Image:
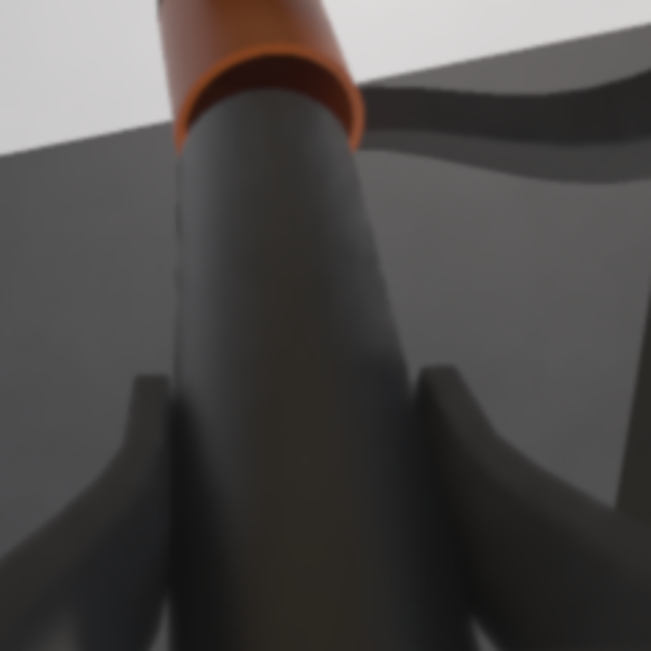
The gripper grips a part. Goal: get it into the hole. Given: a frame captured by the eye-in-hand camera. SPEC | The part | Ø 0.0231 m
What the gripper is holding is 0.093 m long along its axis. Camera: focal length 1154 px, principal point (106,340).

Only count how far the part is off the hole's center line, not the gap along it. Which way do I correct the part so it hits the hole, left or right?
right
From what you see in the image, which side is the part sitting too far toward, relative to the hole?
The left
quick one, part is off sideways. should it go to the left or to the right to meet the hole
to the right
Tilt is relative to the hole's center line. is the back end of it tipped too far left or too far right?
left
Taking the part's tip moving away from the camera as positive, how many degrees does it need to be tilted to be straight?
-8°
